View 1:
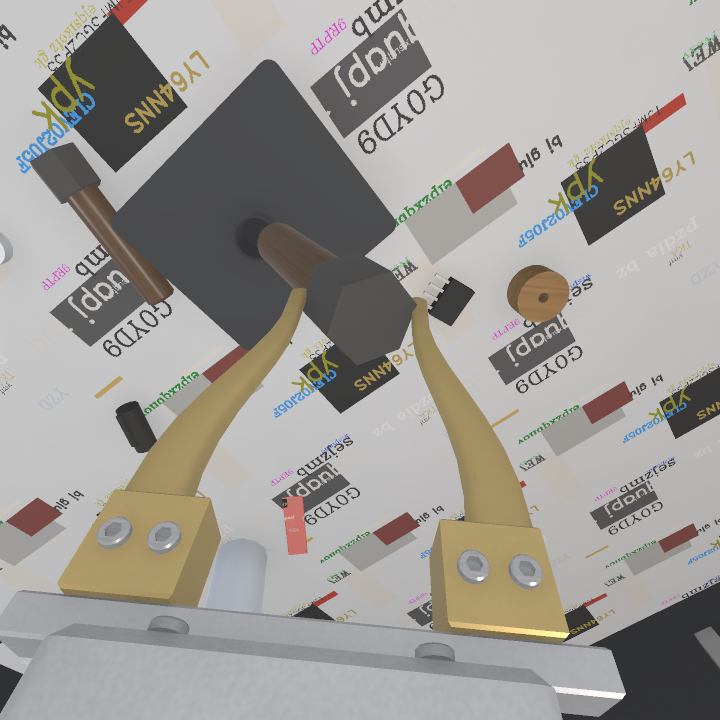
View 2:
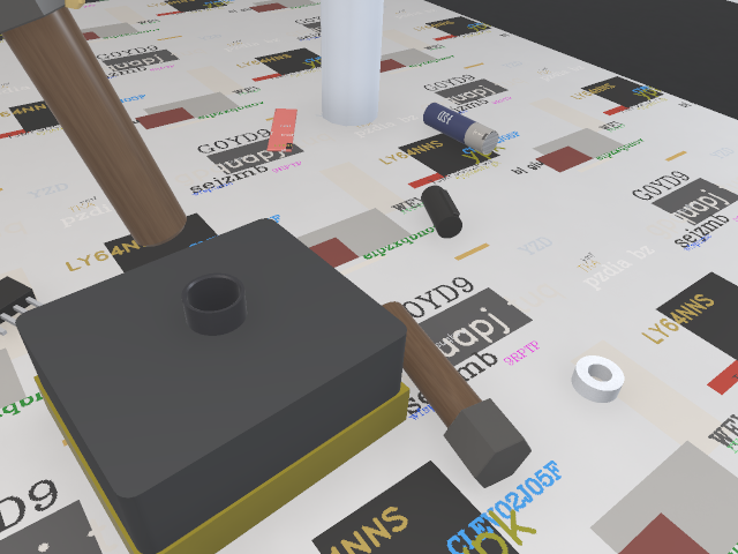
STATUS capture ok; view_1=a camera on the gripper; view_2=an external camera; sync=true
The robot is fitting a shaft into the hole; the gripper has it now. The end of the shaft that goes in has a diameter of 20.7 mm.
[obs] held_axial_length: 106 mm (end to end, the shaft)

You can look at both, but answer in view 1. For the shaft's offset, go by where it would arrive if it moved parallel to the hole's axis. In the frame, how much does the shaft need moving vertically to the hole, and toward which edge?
4.1 mm, toward the bottom edge
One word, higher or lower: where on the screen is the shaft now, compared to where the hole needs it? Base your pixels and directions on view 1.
higher
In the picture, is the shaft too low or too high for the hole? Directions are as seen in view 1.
It's too high in the picture.
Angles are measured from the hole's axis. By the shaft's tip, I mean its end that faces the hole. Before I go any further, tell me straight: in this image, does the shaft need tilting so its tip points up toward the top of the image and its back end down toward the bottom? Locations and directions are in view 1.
No
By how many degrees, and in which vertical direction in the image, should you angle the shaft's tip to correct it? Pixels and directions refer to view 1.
2° down
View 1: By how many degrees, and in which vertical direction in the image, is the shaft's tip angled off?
2° up
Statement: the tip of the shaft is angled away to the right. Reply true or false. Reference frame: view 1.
false
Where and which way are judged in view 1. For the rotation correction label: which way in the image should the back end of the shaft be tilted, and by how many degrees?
Left, 19°
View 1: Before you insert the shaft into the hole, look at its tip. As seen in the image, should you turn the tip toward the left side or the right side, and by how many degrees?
The right side, 19 degrees
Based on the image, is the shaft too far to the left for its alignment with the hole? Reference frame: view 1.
No
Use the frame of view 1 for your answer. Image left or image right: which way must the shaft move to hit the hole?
Image left
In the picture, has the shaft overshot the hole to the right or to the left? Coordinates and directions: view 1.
It has overshot to the right.
